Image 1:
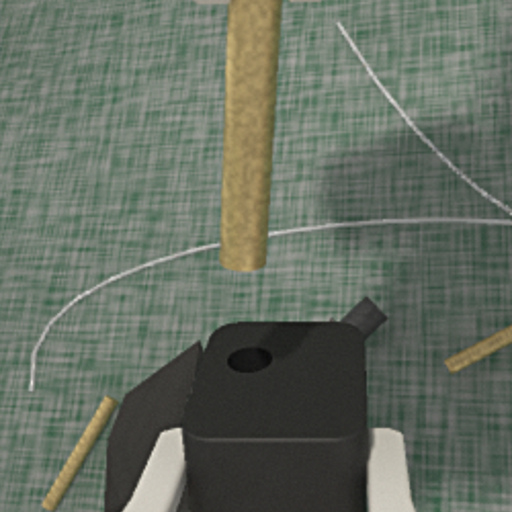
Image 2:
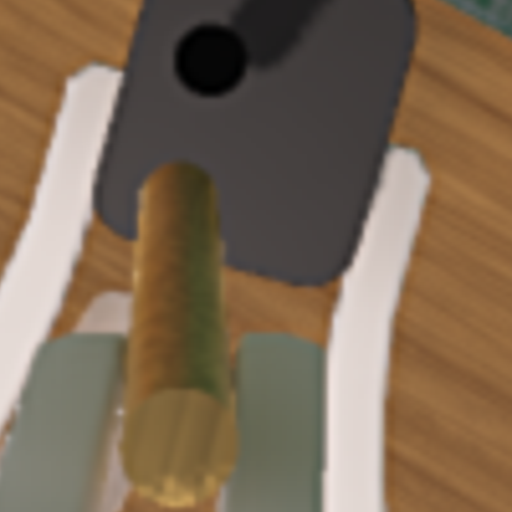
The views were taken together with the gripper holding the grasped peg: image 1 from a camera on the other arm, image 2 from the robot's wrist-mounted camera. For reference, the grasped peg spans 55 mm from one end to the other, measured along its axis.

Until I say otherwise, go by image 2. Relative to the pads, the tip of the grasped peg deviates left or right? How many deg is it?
6° left
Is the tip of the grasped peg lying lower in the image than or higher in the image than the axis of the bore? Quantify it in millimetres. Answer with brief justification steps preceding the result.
Tip at [179, 199], bore at [210, 60]
Gap along the axis ≈ 23.0 mm
Pushed straight in, it lands at [202, 143]
Its miss has a component of 83.0 px down in the image
Scale that way ≈ 9.64 px/mm
Offset = 83.0 / 9.64 = 8.6 mm
So: 8.6 mm lower
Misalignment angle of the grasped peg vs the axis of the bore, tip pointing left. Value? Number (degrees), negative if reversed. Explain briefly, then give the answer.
Tip at [179, 199]
50 mm back along its center line: [178, 413]
If it were straight, that would be at [94, 408]
The difference has a component of 84.0 px right
At about 16.51 px/mm, that's 84.0 / 16.51 = 5.1 mm
Its rear end leans asin(5.1 / 50) = 6° that way, so its tip points left
So: 6
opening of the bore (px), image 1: [249, 359]
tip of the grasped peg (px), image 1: [242, 261]
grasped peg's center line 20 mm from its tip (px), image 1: [249, 129]
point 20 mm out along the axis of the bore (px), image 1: [242, 254]
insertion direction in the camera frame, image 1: [0.00, 0.92, 0.39]
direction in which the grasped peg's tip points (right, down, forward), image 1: [-0.10, 0.92, 0.37]
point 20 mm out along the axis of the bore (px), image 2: [192, 97]
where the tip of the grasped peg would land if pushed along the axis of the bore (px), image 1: [251, 389]
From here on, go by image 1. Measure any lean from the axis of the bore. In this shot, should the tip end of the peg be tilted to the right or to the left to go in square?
It should be tilted to the right.
